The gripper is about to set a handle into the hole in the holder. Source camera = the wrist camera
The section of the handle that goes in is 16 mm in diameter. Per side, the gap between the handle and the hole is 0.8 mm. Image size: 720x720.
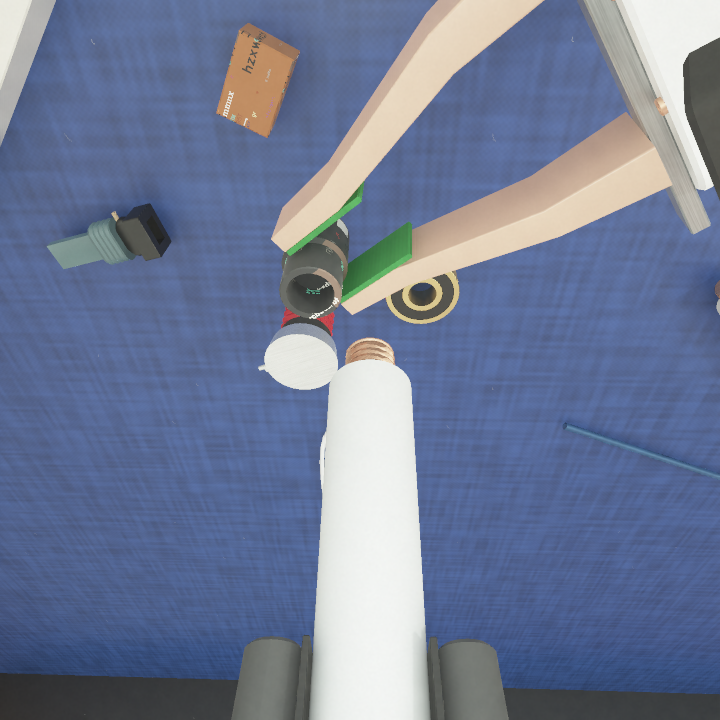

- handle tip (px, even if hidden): (370, 354)
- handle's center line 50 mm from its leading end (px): (370, 487)
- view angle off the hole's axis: 35 degrees

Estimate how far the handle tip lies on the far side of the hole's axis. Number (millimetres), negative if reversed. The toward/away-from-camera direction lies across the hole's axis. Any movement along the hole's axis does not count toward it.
+1.6

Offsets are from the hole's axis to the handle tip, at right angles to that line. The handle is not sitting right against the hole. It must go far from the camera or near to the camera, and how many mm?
Near to the camera, by 1.6 mm.
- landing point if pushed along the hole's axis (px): (370, 302)
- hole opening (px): (310, 294)
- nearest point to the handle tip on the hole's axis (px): (302, 346)
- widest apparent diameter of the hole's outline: 49 px
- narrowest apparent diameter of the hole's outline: 40 px
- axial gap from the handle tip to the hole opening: 28.6 mm
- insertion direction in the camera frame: [0.02, -0.67, 0.74]
